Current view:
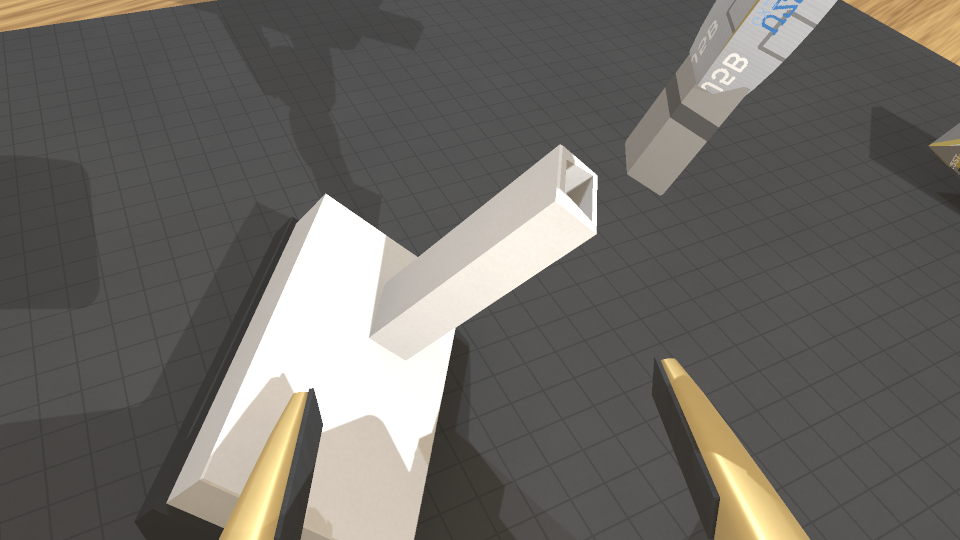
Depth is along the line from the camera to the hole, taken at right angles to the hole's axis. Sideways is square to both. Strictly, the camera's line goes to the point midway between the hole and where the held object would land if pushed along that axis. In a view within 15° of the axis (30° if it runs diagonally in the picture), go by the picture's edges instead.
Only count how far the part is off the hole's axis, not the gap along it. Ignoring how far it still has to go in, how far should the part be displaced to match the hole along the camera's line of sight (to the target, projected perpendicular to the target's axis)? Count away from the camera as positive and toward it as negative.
+11.6 mm

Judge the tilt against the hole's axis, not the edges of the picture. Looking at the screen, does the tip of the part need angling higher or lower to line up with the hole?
Higher

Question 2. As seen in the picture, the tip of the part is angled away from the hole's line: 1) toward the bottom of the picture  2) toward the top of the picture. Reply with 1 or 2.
1

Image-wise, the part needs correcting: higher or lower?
Higher

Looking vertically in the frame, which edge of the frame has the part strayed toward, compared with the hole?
The bottom edge

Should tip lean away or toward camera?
toward
